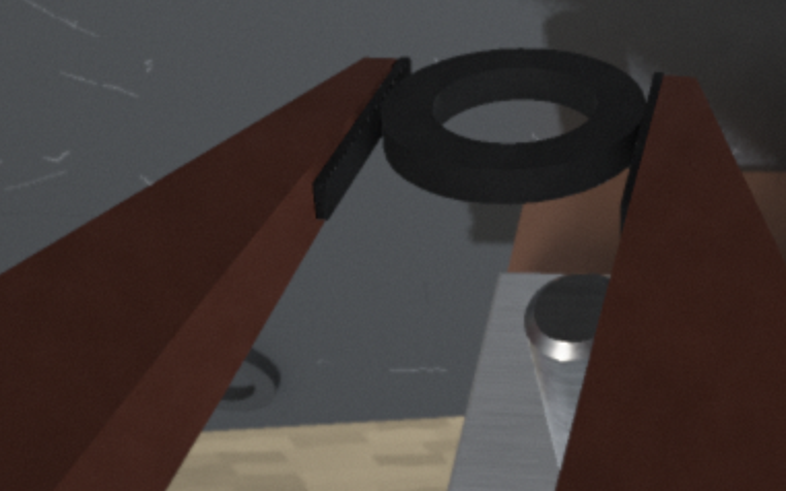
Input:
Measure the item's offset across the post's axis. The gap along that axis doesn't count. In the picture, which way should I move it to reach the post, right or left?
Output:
right
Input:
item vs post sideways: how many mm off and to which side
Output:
3.1 mm, left
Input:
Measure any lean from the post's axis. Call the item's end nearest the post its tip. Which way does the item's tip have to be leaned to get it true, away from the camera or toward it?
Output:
Away
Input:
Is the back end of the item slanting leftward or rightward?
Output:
It slants rightward.
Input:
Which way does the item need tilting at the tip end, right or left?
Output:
Right
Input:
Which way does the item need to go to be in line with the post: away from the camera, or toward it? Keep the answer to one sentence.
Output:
It needs to go away from the camera.
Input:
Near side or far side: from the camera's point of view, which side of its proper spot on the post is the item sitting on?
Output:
Near side
